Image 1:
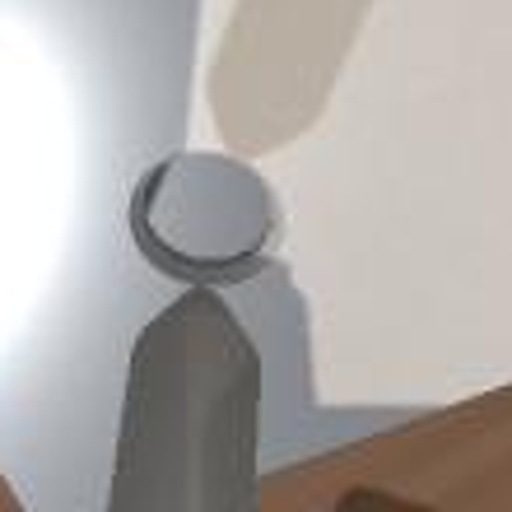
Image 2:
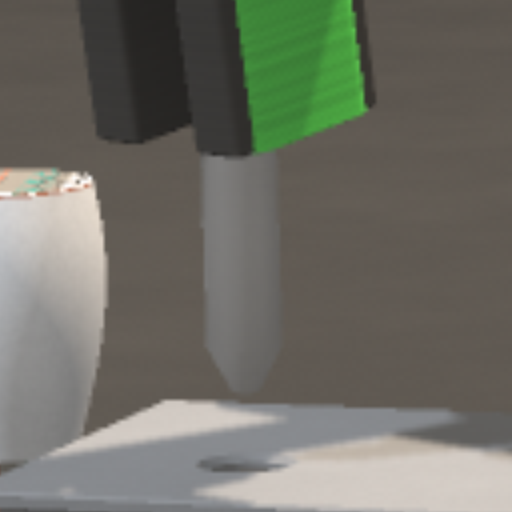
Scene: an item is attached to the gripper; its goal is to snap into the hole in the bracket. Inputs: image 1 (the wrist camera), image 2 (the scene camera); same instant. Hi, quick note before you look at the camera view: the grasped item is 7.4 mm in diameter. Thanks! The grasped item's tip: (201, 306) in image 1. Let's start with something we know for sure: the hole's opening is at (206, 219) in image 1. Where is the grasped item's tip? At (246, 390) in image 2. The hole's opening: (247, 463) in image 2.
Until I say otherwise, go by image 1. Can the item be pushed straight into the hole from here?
Yes. It's lined up and straight, so guide it straight in.
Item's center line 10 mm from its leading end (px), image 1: (187, 448)
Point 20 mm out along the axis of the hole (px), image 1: (177, 493)
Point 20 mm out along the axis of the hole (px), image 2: (240, 262)
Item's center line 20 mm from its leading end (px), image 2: (239, 189)
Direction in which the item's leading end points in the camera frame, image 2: [0.04, 0.98, 0.17]
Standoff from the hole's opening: 7.3 mm
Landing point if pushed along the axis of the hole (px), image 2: (248, 463)
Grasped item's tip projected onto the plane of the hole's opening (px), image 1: (210, 220)
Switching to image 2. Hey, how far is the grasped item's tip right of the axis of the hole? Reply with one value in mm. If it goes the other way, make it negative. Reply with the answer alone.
+0.1
